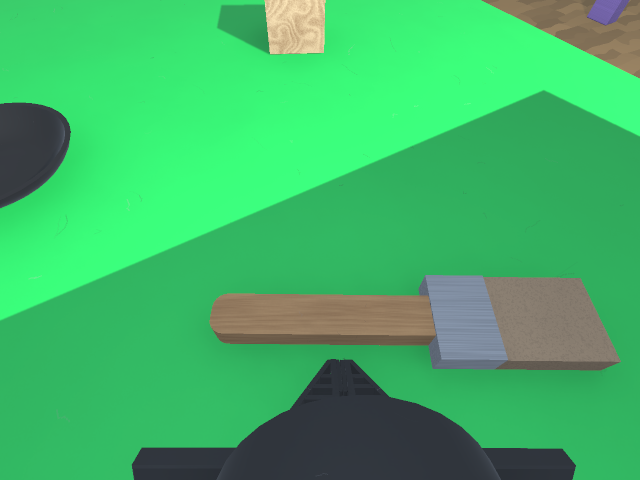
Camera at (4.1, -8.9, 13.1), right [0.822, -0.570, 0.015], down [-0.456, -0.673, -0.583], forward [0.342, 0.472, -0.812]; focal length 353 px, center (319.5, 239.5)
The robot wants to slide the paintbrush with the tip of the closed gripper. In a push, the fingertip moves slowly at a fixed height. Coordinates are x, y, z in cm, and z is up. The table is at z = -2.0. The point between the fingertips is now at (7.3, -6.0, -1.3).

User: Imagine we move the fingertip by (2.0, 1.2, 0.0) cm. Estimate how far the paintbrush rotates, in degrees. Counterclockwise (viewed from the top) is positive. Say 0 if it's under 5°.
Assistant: -9

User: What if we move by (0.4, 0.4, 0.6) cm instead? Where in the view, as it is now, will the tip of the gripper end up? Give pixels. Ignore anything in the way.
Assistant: (342, 345)
